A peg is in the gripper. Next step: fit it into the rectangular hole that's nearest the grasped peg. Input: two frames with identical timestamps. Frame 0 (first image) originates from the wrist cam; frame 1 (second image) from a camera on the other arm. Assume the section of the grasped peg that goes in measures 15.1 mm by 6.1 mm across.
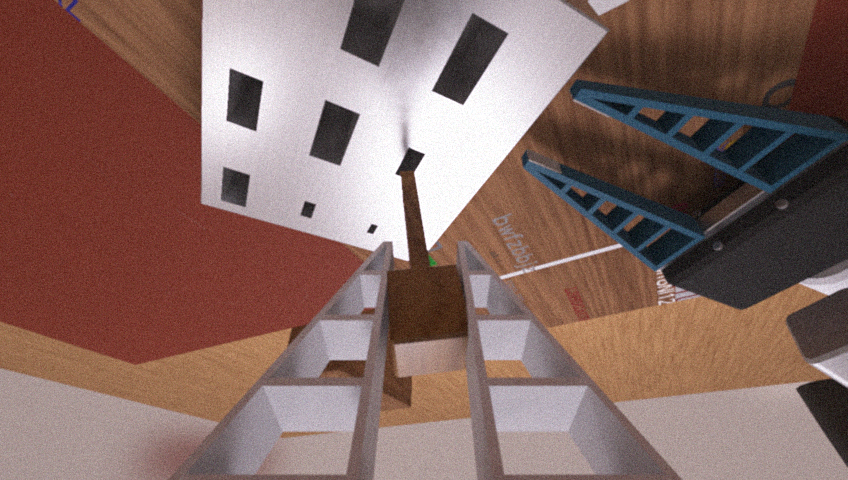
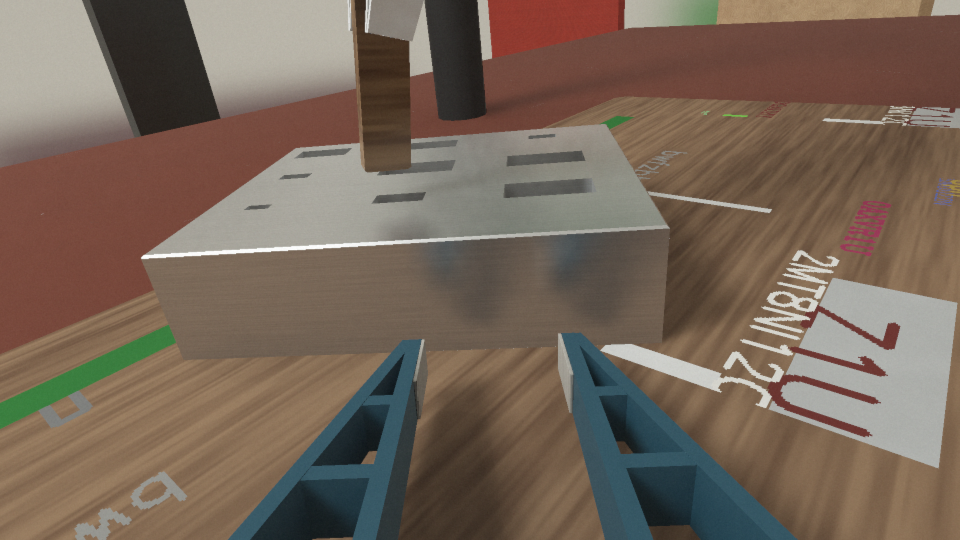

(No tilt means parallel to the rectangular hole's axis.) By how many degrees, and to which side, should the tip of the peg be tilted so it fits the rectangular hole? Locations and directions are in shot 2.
7° to the right

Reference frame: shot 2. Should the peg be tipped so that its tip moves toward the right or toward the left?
Its tip should move toward the right.

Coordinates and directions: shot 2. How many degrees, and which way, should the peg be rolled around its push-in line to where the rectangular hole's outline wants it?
26° clockwise.

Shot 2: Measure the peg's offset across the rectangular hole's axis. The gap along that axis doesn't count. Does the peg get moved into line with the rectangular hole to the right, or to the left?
right

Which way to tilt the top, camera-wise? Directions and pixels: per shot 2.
Away from the camera.
